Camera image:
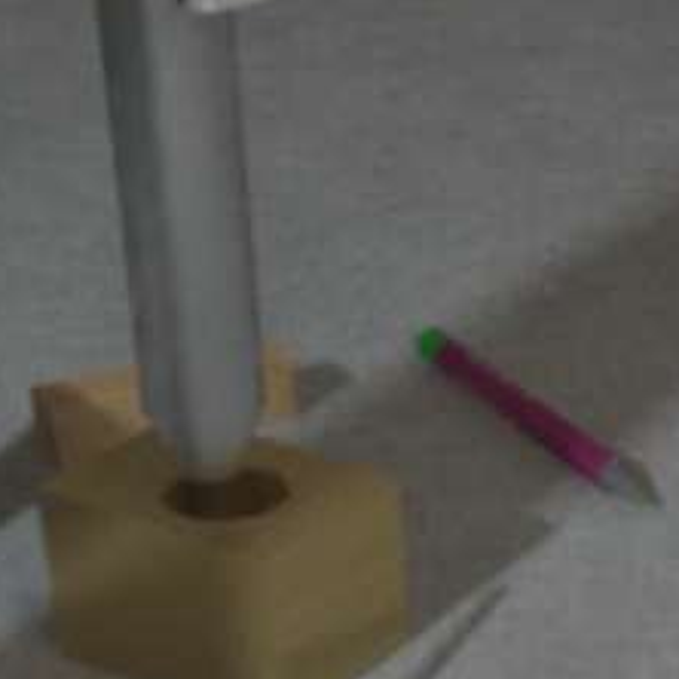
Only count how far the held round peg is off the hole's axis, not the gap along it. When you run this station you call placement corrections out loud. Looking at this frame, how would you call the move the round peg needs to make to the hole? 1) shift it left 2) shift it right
2

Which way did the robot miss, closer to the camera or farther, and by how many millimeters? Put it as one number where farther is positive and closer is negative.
-8.8 mm

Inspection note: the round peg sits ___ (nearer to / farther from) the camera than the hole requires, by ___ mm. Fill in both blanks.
Nearer to, 8.8 mm

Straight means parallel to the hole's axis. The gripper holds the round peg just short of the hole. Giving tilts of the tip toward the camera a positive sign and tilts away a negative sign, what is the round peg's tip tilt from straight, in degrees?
+3°

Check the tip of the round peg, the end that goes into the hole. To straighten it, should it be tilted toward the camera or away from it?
Away from it

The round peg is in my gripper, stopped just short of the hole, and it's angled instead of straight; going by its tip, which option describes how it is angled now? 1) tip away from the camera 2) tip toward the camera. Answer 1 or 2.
2
